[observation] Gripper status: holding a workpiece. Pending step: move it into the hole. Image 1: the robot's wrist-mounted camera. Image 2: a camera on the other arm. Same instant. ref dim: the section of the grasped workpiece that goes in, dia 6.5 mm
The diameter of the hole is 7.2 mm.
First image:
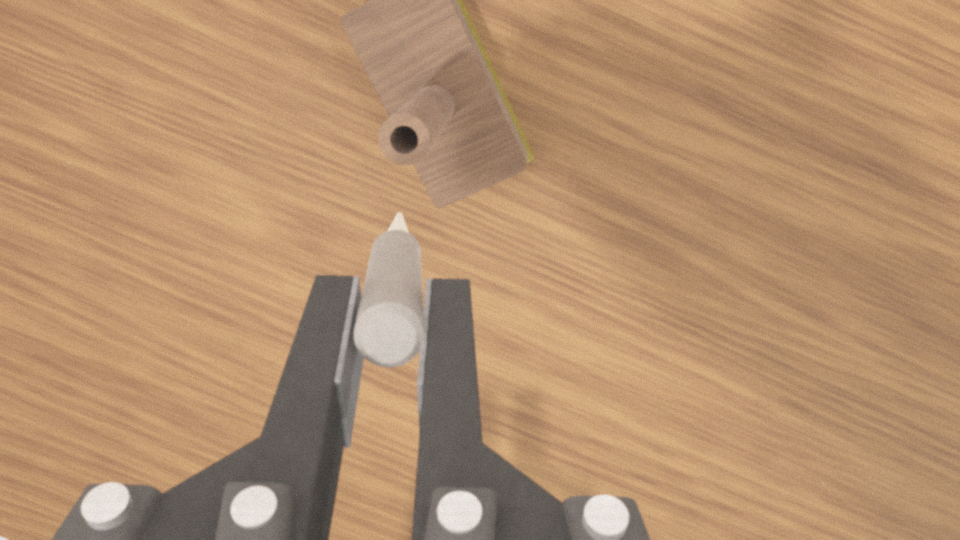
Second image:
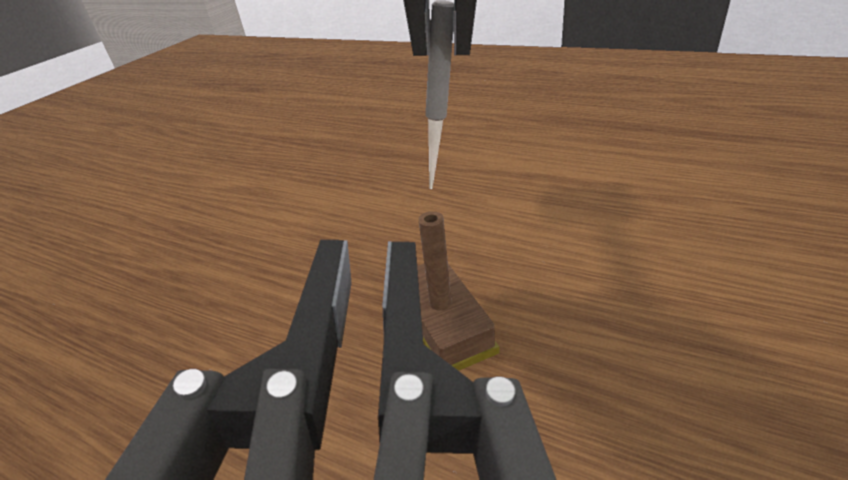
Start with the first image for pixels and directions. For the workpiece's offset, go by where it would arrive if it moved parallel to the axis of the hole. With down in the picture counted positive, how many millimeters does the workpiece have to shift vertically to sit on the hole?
-12.3 mm
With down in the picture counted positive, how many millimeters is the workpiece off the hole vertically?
12.3 mm
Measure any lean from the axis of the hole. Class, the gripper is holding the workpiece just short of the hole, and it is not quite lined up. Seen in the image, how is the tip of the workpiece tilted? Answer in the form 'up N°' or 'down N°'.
down 4°
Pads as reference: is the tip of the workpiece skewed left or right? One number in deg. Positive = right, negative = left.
-4
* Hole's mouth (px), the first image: (404, 139)
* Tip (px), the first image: (399, 215)
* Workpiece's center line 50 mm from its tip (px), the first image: (394, 276)
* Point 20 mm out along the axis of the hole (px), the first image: (389, 155)
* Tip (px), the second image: (430, 188)
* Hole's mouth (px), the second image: (430, 218)
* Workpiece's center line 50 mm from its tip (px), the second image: (438, 79)
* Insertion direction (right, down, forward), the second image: [0.10, 0.79, 0.61]
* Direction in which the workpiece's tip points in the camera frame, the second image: [-0.05, 0.83, 0.55]
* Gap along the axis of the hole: 25.9 mm
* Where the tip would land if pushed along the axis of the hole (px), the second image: (435, 232)
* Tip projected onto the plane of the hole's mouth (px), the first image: (416, 187)
